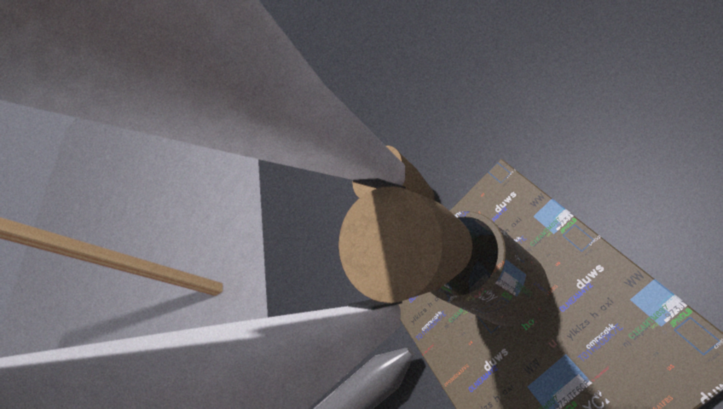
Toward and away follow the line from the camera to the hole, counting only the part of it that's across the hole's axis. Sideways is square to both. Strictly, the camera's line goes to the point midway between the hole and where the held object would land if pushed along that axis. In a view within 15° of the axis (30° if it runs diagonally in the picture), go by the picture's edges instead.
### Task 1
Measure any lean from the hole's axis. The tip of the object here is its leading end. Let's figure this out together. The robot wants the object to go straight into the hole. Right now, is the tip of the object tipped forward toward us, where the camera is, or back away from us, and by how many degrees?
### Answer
Back away from us, 17 degrees.
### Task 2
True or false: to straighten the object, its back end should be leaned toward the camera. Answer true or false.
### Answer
false
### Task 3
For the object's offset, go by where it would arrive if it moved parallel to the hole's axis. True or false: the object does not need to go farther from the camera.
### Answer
True
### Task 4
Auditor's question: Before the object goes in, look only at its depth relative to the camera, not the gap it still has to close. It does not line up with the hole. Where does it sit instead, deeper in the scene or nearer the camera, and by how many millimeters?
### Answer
Deeper in the scene, 1.4 mm
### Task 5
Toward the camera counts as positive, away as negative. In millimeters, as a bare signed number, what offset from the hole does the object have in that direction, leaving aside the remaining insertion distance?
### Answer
-1.4
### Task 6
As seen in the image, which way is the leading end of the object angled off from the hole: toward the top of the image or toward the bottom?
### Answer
top
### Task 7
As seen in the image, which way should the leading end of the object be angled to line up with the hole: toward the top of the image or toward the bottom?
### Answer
bottom
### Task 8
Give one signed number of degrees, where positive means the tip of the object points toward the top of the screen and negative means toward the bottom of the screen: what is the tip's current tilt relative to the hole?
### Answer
10
